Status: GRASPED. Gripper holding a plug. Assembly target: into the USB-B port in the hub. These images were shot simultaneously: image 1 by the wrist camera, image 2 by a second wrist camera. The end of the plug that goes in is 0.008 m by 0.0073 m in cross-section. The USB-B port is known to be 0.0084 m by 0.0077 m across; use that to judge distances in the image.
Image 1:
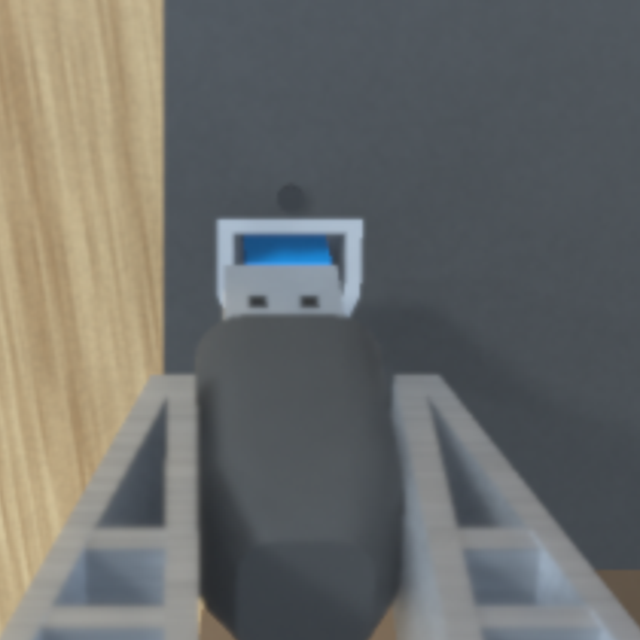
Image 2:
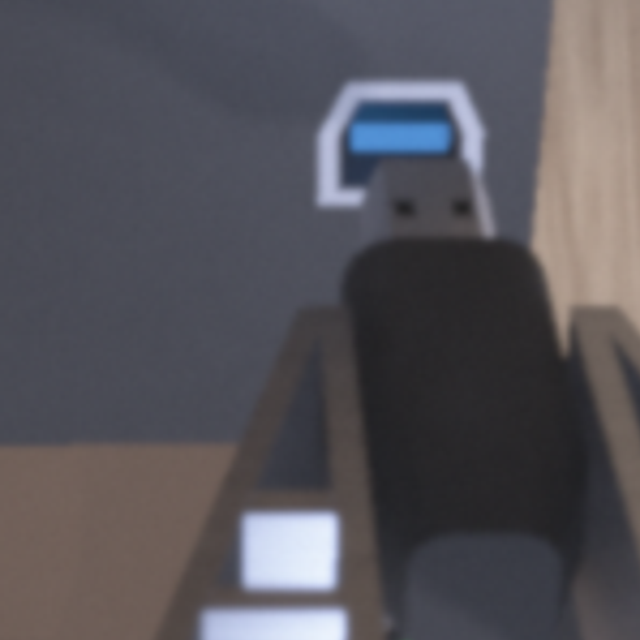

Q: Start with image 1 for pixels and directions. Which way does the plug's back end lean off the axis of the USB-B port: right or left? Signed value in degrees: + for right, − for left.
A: -1
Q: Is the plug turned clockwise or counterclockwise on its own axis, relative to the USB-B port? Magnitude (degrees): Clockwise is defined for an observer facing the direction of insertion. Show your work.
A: Across its tip, its midline runs from (223, 308) to (334, 308)
Matched to the USB-B port, that would run from (223, 308) to (334, 308)
So it's rolled about 0°
So: 0 deg
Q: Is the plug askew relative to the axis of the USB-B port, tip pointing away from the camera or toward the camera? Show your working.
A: Tip at (279, 308)
30 mm back along its center line: (300, 555)
If it were straight, that would be at (302, 513)
The difference has a component of 42.8 px away from the camera
At about 15.3 px/mm, that's 42.8 / 15.3 = 2.8 mm
Its back end leans asin(2.8 / 30) = 5° that way, so its tip points toward the camera
So: Toward
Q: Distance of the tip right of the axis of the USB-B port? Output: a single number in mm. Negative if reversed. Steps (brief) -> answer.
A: Tip at (279, 308), USB-B port at (288, 281)
Gap along the axis ≈ 5.9 mm
Pushed straight in, it lands at (275, 278)
Its miss has a component of 12.8 px left
Scale that way ≈ 13.44 px/mm
Offset = 12.8 / 13.44 = 1.0 mm
So: -1.0
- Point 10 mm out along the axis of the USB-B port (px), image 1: (296, 335)
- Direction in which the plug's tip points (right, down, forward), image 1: [0.00, -0.43, 0.90]
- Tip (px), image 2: (423, 205)
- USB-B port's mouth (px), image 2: (401, 144)
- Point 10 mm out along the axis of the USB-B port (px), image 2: (412, 244)
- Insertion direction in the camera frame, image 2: [-0.02, -0.48, 0.88]
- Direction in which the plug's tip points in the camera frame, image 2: [-0.03, -0.39, 0.92]
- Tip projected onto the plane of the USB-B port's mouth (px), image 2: (416, 148)
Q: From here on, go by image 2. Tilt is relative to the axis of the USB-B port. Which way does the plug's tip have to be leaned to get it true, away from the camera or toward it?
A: Toward
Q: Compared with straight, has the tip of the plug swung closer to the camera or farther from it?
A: farther
